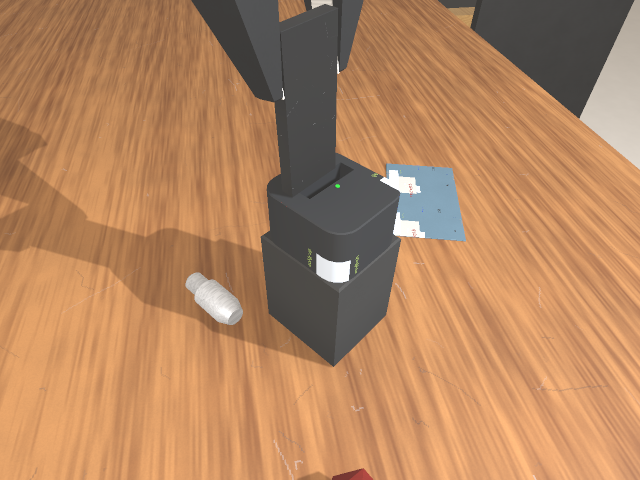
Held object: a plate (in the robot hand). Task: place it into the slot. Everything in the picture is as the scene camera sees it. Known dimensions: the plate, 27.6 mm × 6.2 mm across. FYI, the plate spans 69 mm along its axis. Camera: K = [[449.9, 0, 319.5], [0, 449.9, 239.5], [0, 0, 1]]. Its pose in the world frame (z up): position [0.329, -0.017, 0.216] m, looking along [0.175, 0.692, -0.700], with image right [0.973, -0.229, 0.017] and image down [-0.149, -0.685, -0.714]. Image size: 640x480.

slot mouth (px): (325, 179)
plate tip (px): (309, 179)
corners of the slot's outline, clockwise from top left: (295, 190), (340, 162), (354, 169), (309, 199)
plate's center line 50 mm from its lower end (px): (305, 71)
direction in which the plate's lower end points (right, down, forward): [0.01, 0.69, 0.72]
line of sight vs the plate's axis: 51 degrees
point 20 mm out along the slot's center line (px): (327, 141)
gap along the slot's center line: 0.8 mm
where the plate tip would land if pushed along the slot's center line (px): (309, 180)
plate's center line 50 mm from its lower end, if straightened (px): (309, 69)

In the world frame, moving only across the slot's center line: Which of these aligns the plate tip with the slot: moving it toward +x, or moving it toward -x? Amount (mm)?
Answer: +x, 7.3 mm

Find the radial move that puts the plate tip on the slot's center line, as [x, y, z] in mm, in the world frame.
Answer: [7.3, -0.7, 0.0]

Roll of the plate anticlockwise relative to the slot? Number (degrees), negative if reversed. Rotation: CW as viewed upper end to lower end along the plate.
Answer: 0

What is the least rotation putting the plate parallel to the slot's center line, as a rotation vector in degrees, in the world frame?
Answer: [-2, 2, 0]

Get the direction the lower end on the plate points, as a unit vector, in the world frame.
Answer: [0.03, 0.03, -1.00]

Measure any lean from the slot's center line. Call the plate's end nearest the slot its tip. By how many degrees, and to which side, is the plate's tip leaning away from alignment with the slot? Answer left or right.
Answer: 2 degrees, right

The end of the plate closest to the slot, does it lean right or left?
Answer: It leans right.

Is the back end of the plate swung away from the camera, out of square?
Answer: No

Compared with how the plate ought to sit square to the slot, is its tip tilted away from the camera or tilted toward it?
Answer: Away from the camera
